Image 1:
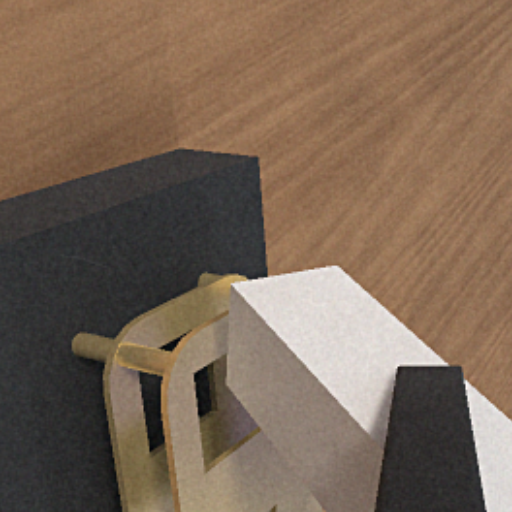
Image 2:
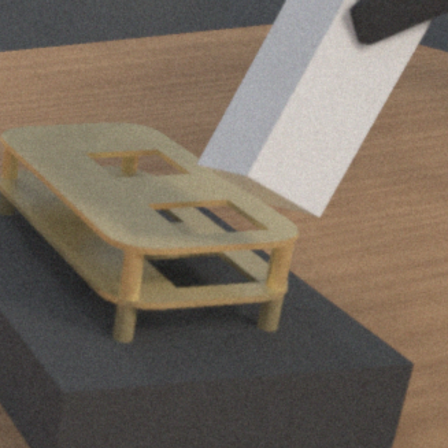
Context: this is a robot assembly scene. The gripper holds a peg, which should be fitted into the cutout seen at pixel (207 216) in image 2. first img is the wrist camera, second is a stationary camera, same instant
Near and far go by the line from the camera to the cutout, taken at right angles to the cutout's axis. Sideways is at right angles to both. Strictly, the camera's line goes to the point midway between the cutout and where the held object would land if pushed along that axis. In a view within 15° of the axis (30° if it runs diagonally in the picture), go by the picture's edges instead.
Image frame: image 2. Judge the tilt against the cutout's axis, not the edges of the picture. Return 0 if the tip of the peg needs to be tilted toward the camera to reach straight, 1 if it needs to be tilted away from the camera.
1

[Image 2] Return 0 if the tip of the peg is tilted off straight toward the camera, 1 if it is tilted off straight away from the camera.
0

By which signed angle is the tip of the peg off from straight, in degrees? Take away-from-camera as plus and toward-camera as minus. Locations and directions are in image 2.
-25.4°

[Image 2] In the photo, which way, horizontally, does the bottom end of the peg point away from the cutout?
Left

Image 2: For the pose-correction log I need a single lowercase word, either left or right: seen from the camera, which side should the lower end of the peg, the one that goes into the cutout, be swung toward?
right

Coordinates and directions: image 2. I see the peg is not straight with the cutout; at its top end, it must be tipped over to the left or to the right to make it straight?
It must be tipped to the left.

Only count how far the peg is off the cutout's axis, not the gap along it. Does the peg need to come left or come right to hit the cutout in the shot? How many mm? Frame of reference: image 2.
Left, 10.7 mm

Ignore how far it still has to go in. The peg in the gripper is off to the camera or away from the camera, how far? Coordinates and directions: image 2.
To the camera, 17.5 mm.

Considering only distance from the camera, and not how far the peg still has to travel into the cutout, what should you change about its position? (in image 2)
Move it farther from the camera
